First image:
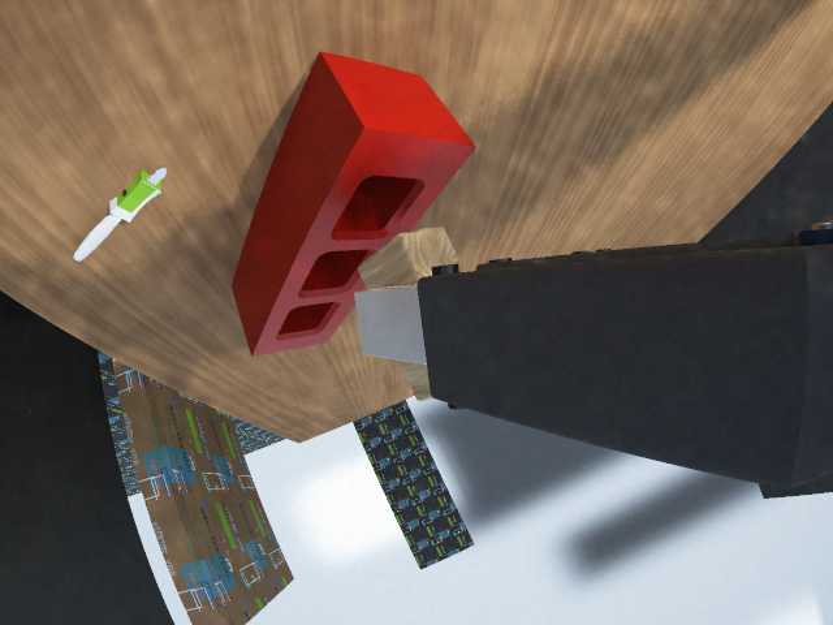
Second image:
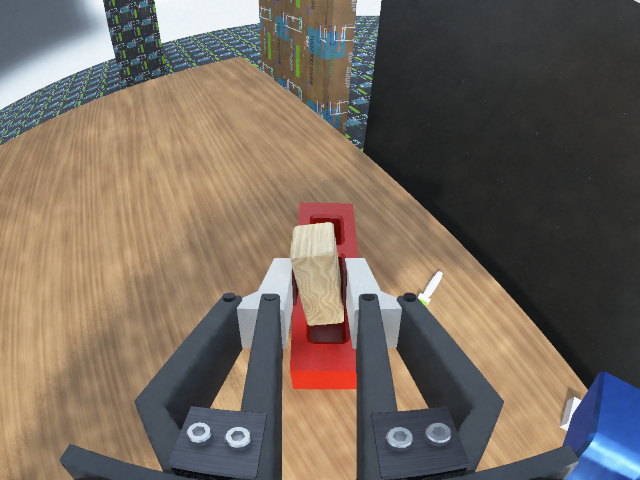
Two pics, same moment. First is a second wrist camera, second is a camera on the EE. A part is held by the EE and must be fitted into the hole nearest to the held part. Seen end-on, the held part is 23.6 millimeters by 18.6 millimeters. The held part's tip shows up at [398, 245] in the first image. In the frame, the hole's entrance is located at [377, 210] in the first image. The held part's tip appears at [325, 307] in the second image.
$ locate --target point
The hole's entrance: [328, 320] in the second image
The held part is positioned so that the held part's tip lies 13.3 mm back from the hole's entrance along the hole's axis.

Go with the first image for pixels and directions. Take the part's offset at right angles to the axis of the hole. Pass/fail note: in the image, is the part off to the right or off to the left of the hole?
Off to the right
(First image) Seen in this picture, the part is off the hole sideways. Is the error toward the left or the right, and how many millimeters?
Toward the right, 1.0 mm
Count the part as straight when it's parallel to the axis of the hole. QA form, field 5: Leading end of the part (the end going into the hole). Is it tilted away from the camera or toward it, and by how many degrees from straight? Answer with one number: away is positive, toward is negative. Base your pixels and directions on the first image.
-16.7°
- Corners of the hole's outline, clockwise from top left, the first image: [367, 180], [421, 184], [384, 235], [334, 236]
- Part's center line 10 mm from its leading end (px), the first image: [412, 276]
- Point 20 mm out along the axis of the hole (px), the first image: [403, 263]
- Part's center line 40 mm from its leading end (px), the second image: [313, 246]
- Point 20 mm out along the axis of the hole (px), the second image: [330, 302]
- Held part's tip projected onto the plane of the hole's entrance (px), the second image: [324, 319]
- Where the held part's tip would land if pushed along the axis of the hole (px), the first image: [381, 211]
